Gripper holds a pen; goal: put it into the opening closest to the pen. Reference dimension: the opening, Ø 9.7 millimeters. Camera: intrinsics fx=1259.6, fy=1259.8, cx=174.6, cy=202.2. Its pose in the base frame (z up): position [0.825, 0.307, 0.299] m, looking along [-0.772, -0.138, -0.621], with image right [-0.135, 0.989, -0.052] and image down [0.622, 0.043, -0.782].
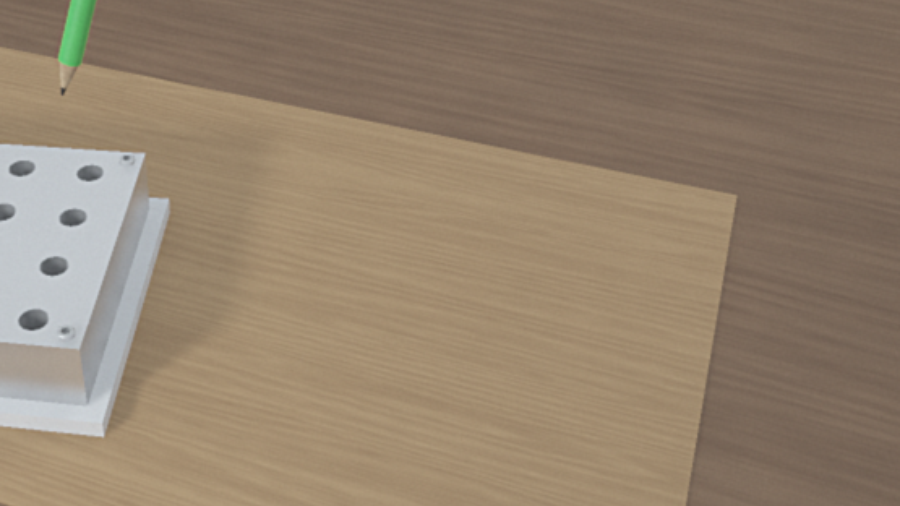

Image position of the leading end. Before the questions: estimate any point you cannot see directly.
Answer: [62, 94]
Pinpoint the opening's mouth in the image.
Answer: [73, 217]
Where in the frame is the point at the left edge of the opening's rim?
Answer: [58, 219]
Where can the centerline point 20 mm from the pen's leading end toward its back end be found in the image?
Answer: [75, 37]
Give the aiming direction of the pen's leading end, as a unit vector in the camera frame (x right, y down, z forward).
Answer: [-0.25, 0.83, 0.51]
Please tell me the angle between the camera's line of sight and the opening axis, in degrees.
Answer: 51
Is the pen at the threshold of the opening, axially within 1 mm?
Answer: no
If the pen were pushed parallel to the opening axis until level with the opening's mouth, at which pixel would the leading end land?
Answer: [78, 223]
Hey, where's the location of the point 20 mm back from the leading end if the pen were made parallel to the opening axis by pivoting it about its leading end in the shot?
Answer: [54, 39]
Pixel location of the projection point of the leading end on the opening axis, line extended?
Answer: [56, 89]
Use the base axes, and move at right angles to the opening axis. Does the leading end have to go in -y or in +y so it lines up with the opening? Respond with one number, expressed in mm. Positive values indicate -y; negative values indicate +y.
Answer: +2.6
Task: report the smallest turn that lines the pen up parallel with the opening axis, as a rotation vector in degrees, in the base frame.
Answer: [16, 9, 0]
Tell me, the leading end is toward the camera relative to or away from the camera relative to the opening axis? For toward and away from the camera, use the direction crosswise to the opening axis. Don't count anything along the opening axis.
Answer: toward
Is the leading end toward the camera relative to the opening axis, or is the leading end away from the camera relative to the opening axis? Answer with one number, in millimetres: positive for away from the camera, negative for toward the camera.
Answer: -3.5
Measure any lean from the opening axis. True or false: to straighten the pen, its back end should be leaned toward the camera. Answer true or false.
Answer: true
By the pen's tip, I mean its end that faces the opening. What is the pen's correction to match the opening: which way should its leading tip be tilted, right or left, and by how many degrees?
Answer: Right, 18 degrees
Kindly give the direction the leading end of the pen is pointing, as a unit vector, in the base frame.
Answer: [0.16, -0.28, -0.95]
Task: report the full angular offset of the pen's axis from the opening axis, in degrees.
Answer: 19
